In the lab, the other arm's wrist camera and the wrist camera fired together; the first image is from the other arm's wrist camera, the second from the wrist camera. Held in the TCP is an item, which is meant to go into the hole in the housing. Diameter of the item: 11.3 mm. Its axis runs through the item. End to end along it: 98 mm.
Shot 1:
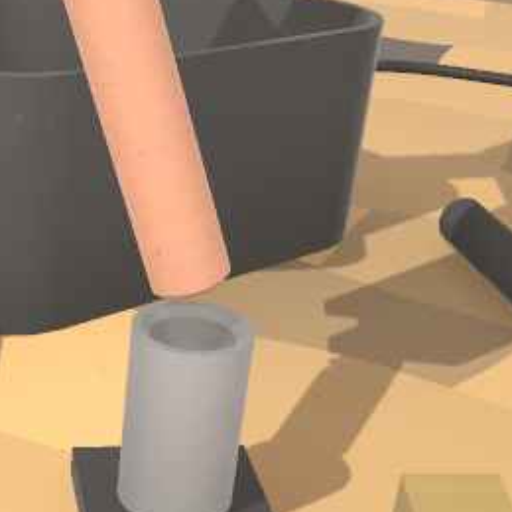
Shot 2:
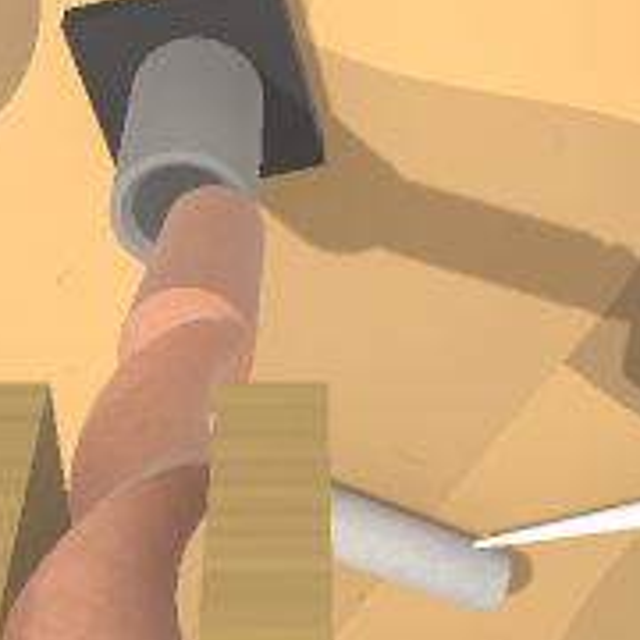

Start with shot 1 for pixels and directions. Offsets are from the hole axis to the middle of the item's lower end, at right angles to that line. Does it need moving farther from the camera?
No.

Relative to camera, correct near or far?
Near

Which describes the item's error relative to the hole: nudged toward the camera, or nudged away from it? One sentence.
It's nudged away from the camera.

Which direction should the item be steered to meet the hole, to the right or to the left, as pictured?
It should be steered to the right.

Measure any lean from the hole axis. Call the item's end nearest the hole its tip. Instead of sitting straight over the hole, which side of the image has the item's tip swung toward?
Right

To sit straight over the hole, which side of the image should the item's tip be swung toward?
Left

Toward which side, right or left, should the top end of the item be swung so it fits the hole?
right
